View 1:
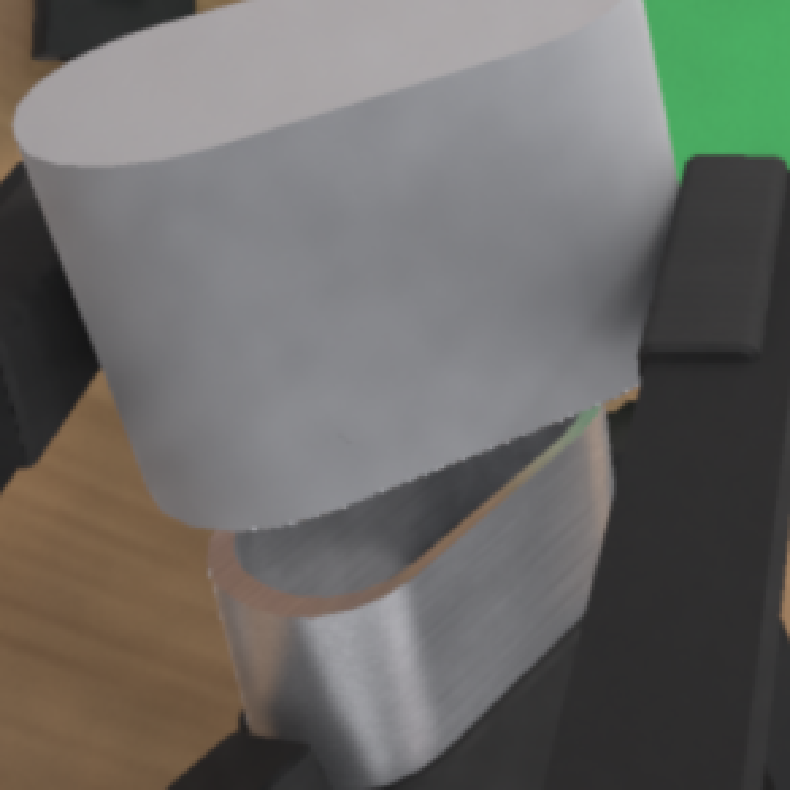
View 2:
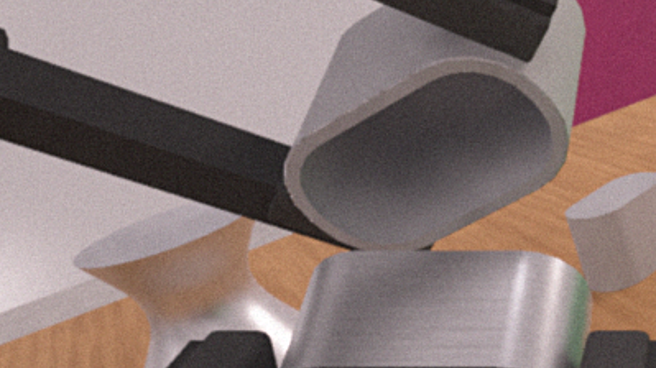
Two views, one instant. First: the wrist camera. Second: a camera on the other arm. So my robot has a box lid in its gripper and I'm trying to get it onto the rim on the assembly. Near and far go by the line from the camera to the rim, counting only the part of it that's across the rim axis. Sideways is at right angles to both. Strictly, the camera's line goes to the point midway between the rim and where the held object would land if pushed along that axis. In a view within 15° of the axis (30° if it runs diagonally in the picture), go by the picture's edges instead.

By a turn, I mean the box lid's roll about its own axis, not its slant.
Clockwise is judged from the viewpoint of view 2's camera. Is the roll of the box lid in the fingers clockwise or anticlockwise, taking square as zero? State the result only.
Clockwise

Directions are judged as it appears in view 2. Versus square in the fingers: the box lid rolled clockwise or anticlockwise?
Clockwise
